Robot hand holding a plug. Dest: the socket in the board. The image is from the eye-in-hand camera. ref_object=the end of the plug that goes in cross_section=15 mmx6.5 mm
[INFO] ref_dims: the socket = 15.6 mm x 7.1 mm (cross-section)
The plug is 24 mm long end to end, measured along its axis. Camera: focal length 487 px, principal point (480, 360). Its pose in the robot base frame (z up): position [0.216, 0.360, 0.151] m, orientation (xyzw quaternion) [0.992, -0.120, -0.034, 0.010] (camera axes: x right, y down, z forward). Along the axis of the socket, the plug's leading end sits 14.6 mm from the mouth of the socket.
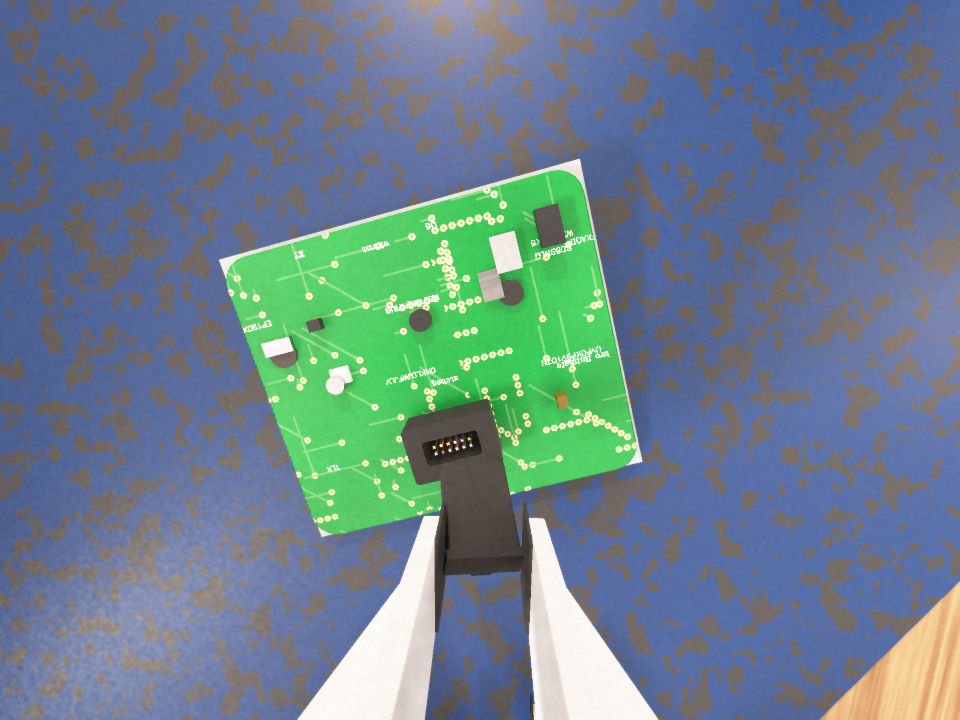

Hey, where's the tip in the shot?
(471, 469)
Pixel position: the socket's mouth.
(452, 448)
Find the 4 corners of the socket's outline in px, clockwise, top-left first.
(421, 443), (476, 429), (483, 453), (428, 466)
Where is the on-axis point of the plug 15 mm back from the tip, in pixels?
(479, 525)
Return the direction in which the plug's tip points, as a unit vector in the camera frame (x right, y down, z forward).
[-0.12, -0.66, 0.74]
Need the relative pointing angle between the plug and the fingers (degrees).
31
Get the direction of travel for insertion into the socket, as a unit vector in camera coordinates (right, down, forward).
[0.01, -0.22, 0.98]
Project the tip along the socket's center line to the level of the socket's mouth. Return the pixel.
(473, 446)
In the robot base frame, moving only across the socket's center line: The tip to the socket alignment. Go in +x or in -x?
-x
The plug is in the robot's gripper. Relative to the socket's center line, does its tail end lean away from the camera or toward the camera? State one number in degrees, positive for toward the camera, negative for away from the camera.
-28
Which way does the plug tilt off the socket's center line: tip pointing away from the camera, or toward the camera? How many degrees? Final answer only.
28° toward
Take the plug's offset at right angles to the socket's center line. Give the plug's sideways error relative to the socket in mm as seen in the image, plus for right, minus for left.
+5.6 mm
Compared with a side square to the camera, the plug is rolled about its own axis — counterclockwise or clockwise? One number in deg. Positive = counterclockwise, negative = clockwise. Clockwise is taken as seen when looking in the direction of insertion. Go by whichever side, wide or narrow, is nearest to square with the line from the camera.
-13
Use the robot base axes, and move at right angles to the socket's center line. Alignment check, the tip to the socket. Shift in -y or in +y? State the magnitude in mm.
0.7 mm +y
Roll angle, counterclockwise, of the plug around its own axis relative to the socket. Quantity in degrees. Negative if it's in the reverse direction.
-22
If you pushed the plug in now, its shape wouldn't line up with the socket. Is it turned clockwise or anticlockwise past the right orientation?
It's turned clockwise past it.
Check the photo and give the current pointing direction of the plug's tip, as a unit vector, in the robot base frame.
[-0.02, 0.66, -0.75]
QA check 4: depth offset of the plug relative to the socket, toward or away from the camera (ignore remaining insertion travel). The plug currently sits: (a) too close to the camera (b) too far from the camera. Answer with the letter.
a
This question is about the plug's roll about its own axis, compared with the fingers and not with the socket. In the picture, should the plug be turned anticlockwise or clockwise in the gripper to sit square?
anticlockwise
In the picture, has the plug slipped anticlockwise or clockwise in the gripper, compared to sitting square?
clockwise
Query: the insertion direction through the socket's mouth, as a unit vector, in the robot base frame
[0.00, 0.20, -0.98]
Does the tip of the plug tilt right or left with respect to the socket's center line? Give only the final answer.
Left
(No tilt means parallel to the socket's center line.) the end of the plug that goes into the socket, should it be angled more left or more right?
right
